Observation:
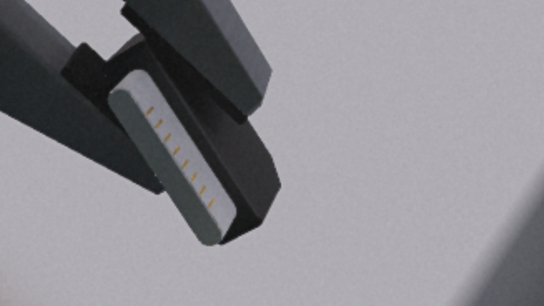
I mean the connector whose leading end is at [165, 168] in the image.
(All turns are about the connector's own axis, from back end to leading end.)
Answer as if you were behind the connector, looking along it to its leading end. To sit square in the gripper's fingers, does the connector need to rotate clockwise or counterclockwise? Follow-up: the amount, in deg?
12.4° clockwise
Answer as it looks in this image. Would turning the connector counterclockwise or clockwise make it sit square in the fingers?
Counterclockwise
